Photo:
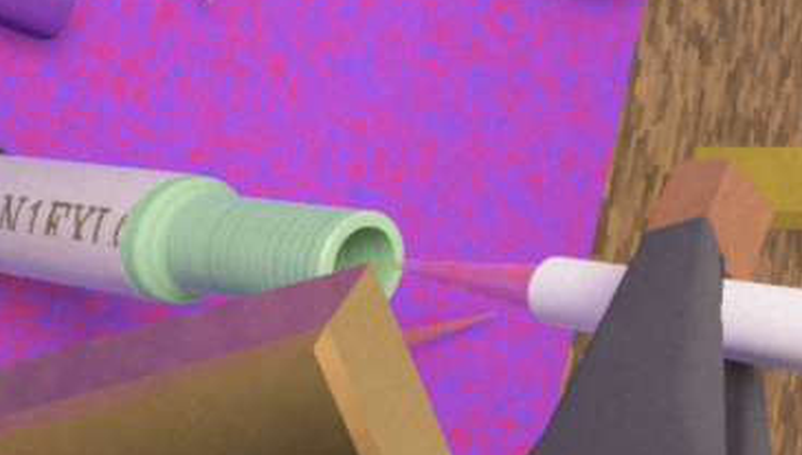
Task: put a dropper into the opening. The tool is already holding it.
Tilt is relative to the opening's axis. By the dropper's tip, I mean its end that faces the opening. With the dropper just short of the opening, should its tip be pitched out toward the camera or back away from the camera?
Out toward the camera

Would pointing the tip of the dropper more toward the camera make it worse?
No

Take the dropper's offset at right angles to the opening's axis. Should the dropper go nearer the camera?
No

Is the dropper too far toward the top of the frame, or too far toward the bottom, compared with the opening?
Too far toward the top

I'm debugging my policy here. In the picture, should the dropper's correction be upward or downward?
Downward
